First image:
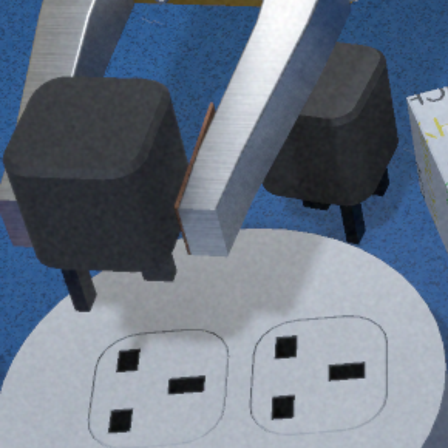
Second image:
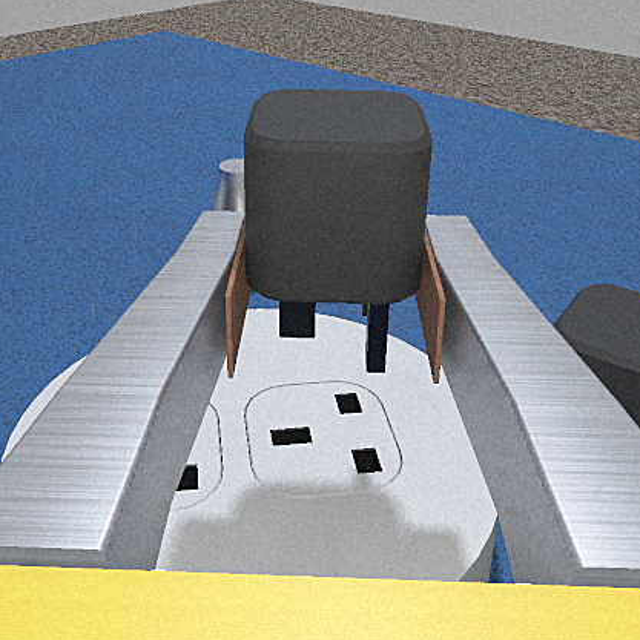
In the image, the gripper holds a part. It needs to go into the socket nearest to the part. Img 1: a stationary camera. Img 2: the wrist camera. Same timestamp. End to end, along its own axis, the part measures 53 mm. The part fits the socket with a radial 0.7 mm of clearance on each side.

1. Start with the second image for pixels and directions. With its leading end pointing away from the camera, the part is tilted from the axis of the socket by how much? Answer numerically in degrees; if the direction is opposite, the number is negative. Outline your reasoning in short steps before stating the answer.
Leading end at [330, 335]
50 mm back along its center line: [337, 126]
If it were straight, that would be at [337, 126]
The difference has a component of 0.0 px away from the camera
At about 1.57 px/mm, that's 0.0 / 1.57 = 0.0 mm
Its upper end leans asin(0.0 / 50) = 0° that way
Answer: 0

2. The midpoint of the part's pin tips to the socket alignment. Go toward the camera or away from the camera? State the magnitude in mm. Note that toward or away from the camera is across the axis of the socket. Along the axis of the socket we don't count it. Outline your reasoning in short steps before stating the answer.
The second image: leading end at [330, 335], socket at [320, 433]
The first image: leading end at [133, 275], socket at [159, 387]
Let g be the gap along the axis, d the offset away from the second image's camera, and s the offset to the right in the second image
s ≈ 1.7 mm
In the second image it looks 21.5 mm out along the axis: 0.76 g + 0.64 d = 21.5
In the first image it looks 29.8 mm out along the axis: 0.7 g - 0.63 d + 0.34 s = 29.8
Solving: g = 34.8 mm, d = -7.7 mm
Answer: away, 7.7 mm

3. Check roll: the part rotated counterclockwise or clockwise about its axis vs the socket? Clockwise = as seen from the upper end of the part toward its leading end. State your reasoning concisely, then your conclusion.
Across its leading end, its midline runs from [280, 333] to [381, 337]
Matched to the socket, that would run from [280, 339] to [379, 331]
So it's rolled about 11° clockwise
Answer: clockwise
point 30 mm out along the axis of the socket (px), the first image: [135, 310]
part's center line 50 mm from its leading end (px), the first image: [88, 130]
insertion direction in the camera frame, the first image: [0.08, 0.69, 0.72]
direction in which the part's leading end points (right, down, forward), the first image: [0.08, 0.69, 0.72]
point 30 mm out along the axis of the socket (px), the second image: [323, 333]
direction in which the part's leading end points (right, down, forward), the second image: [-0.01, 0.92, 0.40]
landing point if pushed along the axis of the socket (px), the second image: [326, 455]
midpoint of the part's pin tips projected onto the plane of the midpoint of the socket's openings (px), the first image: [161, 365]
